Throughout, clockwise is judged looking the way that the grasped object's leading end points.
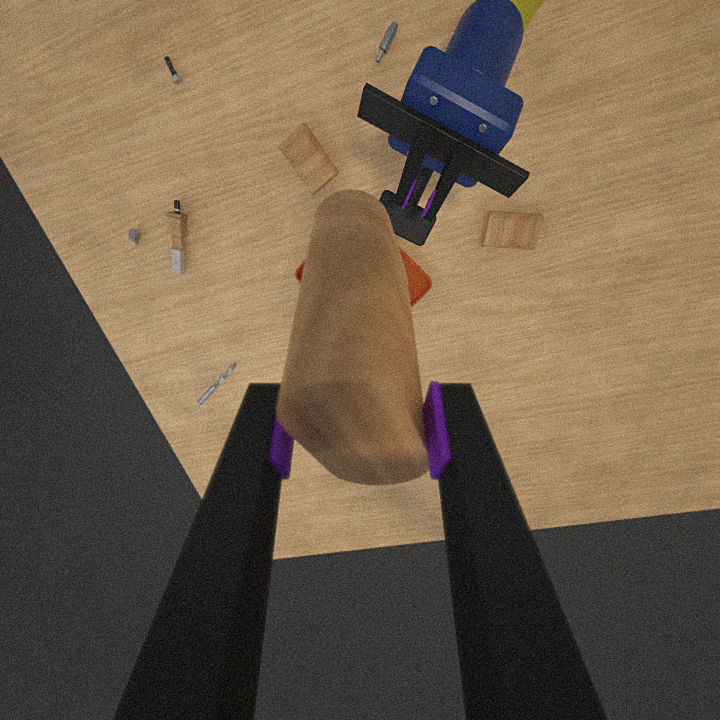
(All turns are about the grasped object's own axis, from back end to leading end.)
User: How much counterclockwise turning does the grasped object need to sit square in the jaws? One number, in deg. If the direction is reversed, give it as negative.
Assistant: -20
